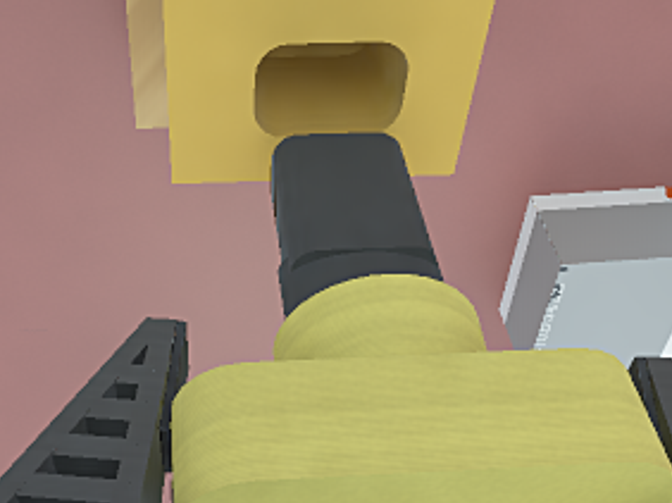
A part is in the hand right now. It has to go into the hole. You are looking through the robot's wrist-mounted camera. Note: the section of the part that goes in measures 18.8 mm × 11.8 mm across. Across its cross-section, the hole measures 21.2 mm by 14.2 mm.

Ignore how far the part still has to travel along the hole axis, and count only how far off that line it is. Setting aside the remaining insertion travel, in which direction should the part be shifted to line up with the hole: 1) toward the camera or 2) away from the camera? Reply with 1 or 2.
1
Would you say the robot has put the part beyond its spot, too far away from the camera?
Yes
